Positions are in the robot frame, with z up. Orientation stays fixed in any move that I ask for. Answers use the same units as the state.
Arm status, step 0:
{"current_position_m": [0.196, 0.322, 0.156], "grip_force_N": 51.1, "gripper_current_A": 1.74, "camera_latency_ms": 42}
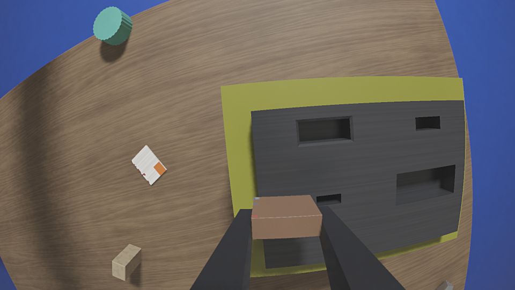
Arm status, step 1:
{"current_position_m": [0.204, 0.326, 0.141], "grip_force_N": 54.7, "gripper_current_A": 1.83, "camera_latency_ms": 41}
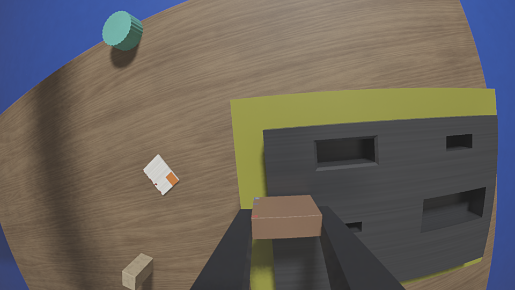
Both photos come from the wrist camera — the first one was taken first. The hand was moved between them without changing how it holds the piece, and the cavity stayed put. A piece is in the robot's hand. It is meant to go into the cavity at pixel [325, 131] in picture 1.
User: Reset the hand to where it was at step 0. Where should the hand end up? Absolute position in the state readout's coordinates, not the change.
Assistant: [0.196, 0.322, 0.156]
